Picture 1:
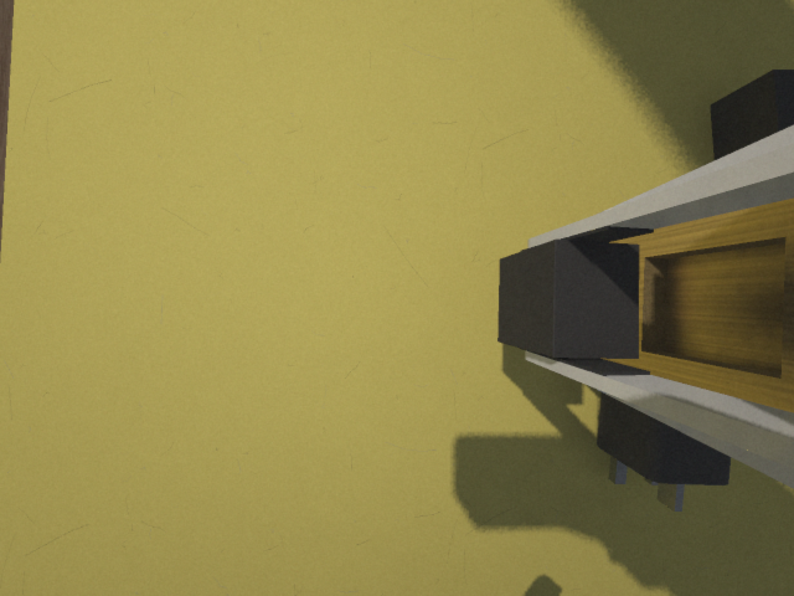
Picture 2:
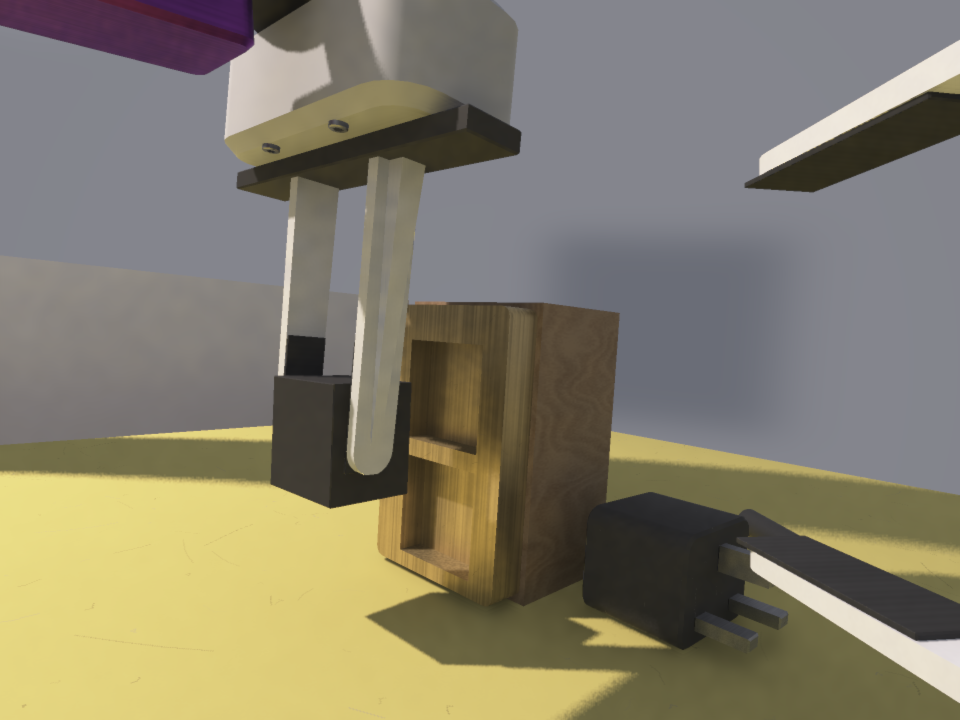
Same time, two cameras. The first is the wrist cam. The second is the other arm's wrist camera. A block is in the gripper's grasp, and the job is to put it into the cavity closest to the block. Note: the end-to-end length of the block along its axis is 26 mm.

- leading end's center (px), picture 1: (593, 302)
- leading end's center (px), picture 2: (376, 430)
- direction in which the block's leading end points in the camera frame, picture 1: [0.99, 0.04, 0.11]
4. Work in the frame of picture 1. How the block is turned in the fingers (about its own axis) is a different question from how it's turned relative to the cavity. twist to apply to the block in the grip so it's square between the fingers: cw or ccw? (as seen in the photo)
cw
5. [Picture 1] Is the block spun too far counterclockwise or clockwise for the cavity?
Counterclockwise
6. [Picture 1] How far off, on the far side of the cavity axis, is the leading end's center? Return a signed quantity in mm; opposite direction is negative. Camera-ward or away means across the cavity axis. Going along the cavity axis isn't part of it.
+10.7
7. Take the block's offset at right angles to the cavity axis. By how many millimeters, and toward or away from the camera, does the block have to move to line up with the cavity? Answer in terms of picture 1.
10.7 mm toward the camera.
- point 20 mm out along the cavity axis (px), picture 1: (642, 303)
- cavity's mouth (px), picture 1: (698, 305)
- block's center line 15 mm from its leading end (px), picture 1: (552, 300)
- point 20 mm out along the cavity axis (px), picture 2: (395, 395)
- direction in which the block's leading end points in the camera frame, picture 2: [0.69, 0.01, 0.72]
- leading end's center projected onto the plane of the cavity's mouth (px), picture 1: (662, 304)
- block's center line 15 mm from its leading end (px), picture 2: (334, 434)
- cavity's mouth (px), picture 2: (442, 394)
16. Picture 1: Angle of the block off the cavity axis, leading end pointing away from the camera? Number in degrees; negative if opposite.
0
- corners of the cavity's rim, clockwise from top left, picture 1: (644, 257), (785, 236), (781, 378), (641, 351)
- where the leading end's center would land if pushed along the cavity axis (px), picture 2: (440, 425)
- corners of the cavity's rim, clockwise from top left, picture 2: (411, 339), (483, 345), (476, 455), (406, 437)
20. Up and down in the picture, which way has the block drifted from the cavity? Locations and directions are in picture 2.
Down
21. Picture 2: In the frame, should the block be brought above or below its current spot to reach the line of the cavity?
Above
